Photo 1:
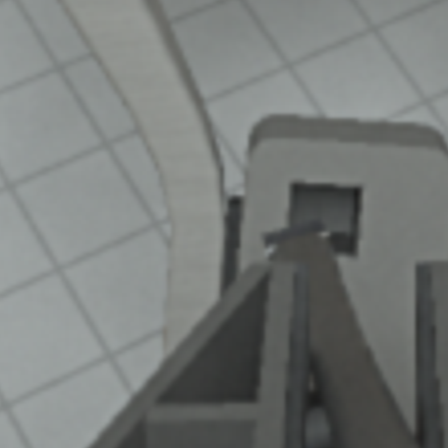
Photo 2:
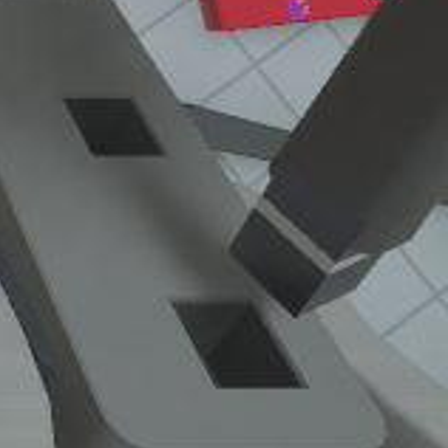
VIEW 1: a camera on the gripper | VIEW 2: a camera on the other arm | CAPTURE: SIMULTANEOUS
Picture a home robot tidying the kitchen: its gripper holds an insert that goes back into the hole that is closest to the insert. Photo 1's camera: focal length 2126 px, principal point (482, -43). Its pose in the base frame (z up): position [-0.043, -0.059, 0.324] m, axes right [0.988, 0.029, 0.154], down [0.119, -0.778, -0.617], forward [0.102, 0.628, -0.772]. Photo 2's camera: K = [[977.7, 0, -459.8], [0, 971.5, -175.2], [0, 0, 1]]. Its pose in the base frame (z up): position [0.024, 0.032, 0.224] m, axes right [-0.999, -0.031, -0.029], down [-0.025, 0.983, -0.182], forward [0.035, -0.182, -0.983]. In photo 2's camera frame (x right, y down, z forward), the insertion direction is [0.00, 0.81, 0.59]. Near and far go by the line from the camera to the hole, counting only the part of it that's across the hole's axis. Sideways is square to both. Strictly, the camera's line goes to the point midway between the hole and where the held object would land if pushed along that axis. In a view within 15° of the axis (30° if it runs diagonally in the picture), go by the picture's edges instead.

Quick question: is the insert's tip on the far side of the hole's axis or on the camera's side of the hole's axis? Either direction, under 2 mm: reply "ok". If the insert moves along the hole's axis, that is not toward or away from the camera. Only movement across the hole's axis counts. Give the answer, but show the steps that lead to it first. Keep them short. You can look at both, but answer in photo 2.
Leading end at (288, 271), hole at (236, 341)
Gap along the axis ≈ 7.1 mm
Pushed straight in, it lands at (251, 315)
Its miss has a component of 29.8 px away from the camera
Scale that way ≈ 8.82 px/mm
Offset = 29.8 / 8.82 = 3.4 mm
Answer: Far side

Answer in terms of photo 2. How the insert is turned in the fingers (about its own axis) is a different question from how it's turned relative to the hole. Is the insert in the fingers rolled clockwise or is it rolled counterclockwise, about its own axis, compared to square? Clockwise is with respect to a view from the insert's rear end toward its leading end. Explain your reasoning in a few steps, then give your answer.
Across its leading end, its midline runs from (254, 239) to (324, 306)
Square in the fingers, that would run from (262, 237) to (315, 308)
So it's rolled about 14° counterclockwise
Answer: Counterclockwise

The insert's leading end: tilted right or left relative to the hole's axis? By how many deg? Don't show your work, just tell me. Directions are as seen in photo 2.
Right, 3°

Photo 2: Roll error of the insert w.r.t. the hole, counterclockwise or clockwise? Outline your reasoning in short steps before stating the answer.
Across its leading end, its midline runs from (254, 239) to (324, 306)
Matched to the hole, that would run from (265, 237) to (312, 308)
So it's rolled about 19° counterclockwise
Answer: Counterclockwise
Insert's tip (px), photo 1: (298, 254)
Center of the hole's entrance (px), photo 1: (324, 219)
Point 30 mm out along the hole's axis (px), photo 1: (330, 288)
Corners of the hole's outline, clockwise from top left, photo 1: (293, 184), (360, 189), (354, 254), (288, 250)
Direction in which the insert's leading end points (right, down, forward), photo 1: [-0.17, -0.09, 0.98]
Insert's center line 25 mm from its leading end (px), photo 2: (425, 73)
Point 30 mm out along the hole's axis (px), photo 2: (426, 119)
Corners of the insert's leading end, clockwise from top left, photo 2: (226, 252), (283, 227), (353, 292), (294, 320)
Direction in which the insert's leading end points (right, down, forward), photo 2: [0.08, 0.81, 0.59]
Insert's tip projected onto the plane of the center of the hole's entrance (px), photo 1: (297, 238)

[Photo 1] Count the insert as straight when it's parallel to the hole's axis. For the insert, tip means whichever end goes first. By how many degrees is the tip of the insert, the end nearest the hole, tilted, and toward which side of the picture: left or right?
5° to the left

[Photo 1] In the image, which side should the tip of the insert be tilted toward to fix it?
Right
